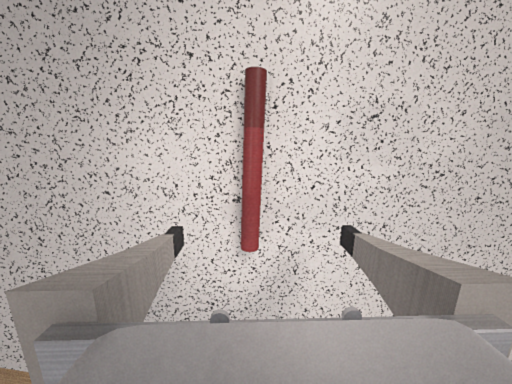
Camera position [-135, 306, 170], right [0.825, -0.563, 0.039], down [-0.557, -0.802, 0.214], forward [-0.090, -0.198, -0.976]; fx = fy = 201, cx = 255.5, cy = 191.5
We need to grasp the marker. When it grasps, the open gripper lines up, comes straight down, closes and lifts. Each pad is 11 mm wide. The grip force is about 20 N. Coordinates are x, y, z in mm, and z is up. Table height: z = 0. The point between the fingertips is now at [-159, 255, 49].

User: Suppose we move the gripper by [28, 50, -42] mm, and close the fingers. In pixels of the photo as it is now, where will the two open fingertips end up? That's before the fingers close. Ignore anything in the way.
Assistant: [188, 144] and [316, 146]

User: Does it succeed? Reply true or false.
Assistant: true
